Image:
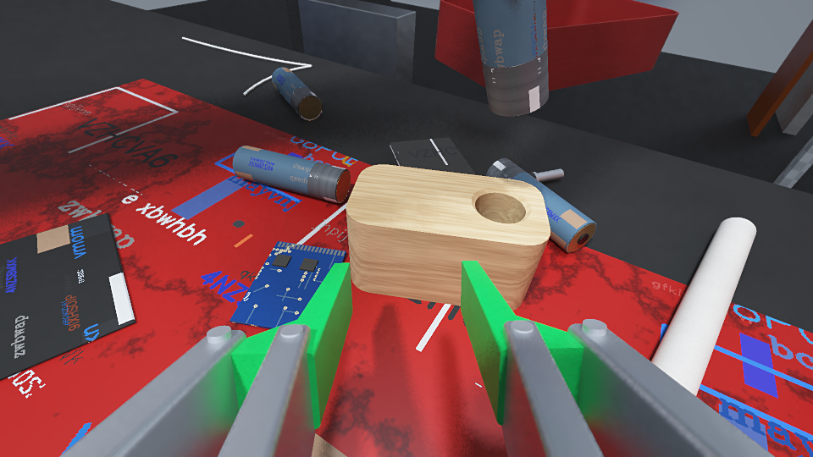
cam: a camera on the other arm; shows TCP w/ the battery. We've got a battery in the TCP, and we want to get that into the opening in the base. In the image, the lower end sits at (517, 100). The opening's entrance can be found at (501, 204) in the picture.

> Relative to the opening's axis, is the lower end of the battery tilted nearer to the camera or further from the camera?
further
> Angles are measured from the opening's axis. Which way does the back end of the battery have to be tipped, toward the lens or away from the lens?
Away from the lens
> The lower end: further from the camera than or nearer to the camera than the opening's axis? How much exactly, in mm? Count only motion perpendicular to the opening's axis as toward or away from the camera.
2 mm further
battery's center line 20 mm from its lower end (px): (513, 45)
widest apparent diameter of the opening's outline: 52 px
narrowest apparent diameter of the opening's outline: 30 px
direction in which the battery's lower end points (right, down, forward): [0.29, 0.66, 0.70]
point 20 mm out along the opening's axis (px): (512, 165)
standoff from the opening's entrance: 45 mm
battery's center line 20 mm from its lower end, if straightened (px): (533, 41)
